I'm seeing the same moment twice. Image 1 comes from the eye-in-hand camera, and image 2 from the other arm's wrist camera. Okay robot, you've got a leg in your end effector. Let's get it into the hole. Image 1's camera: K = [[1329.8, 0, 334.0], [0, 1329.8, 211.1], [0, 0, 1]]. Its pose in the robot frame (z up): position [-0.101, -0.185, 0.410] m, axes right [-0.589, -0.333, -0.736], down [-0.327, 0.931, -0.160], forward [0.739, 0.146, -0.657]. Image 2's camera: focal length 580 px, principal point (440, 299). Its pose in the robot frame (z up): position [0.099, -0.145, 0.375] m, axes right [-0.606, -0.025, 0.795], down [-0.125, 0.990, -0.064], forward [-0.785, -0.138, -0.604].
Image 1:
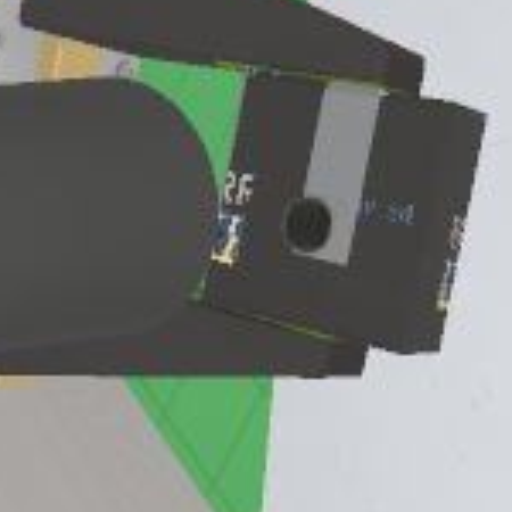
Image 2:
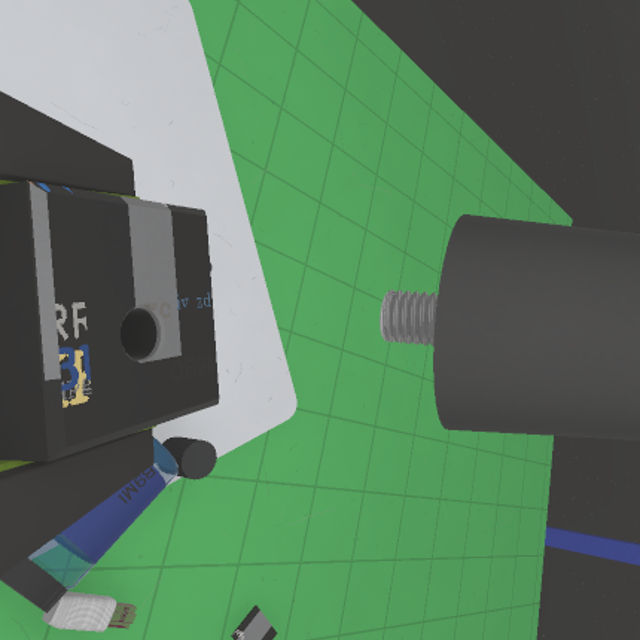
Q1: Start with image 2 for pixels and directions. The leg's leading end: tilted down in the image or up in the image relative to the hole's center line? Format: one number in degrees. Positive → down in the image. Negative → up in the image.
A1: -7
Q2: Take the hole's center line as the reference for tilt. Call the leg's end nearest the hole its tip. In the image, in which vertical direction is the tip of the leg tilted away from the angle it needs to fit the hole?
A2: Up
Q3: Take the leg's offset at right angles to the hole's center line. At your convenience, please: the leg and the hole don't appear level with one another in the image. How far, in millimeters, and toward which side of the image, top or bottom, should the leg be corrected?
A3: Toward the bottom, 1.2 mm
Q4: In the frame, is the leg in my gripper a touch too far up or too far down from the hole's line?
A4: up
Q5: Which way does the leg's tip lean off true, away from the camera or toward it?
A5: Toward
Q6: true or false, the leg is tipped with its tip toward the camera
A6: true
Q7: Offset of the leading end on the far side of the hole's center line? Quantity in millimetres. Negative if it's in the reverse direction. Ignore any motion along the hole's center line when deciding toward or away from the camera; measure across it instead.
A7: 1.8
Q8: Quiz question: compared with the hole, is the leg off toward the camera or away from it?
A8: Away from it
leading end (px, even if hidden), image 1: (159, 200)
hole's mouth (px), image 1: (305, 224)
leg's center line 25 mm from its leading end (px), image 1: (30, 214)
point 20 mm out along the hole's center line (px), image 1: (237, 216)
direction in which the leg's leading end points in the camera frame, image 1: [0.45, -0.07, 0.89]
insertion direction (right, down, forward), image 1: [0.46, 0.06, 0.89]
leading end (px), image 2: (388, 315)
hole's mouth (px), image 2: (143, 333)
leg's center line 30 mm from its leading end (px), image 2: (596, 333)
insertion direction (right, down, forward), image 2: [-0.96, 0.05, 0.27]
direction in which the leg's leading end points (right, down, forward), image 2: [-0.97, -0.07, 0.23]
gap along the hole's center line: 42.3 mm
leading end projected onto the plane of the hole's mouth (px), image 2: (152, 326)
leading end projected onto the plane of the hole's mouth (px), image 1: (317, 220)
